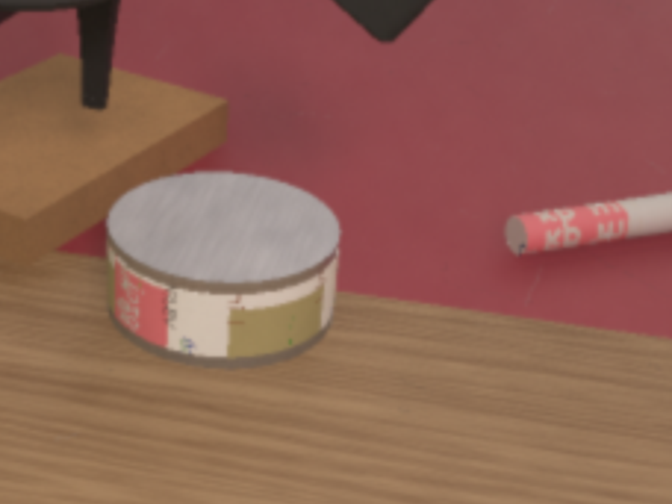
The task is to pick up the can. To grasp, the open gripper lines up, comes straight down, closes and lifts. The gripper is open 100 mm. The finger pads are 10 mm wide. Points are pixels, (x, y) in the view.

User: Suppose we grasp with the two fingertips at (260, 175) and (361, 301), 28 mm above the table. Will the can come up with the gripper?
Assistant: No
